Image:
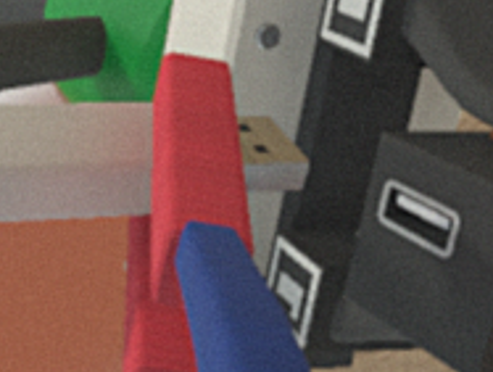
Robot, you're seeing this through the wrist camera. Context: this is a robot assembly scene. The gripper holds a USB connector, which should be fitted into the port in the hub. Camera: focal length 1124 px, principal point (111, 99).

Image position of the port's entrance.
(417, 217)
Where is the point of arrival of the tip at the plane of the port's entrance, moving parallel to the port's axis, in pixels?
(391, 149)
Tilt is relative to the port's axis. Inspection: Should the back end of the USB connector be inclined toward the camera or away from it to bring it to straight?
The back end should be inclined 10° toward the camera.
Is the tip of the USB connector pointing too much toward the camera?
Yes
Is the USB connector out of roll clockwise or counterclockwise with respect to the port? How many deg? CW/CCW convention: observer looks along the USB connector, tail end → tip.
12° clockwise
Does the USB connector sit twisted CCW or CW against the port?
It sits twisted 12° CW.
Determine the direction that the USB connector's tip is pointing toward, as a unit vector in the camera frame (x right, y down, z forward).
[0.93, -0.01, 0.37]
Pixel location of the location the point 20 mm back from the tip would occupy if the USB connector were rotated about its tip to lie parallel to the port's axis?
(162, 154)
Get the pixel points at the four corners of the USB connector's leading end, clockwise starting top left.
(269, 114), (311, 161), (302, 190), (262, 142)
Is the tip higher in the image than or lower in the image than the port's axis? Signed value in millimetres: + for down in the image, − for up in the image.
-9.7
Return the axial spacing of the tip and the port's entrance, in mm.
19.6
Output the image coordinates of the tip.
(285, 151)
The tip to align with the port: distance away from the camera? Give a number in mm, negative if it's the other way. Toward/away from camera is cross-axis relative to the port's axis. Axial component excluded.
-4.1
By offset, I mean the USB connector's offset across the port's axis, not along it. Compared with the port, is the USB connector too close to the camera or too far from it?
Too far
